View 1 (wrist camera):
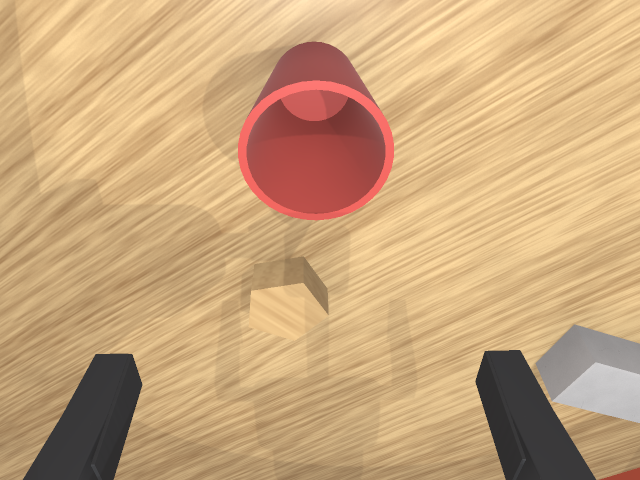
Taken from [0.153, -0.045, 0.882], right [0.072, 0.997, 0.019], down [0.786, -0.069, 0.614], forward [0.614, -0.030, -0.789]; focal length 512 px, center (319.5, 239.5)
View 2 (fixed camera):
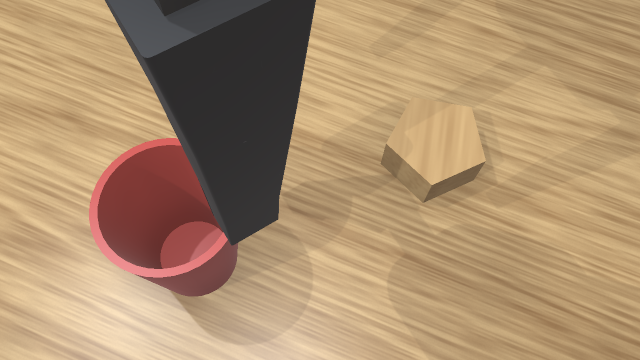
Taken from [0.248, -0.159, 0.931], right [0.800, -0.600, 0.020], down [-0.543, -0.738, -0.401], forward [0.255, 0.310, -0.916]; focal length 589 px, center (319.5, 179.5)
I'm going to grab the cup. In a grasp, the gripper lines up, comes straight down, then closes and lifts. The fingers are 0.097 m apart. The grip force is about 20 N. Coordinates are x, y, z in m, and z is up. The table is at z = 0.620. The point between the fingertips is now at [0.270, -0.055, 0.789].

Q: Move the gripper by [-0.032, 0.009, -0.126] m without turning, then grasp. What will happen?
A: It's held firmly, and lifts cleanly.

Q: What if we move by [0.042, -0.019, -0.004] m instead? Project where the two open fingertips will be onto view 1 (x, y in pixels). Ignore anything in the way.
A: [121, 440] and [405, 437]

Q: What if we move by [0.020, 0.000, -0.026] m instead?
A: [174, 342] and [452, 340]

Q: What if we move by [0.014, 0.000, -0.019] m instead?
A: [165, 348] and [459, 346]

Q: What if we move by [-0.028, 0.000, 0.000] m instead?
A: [104, 297] and [492, 295]
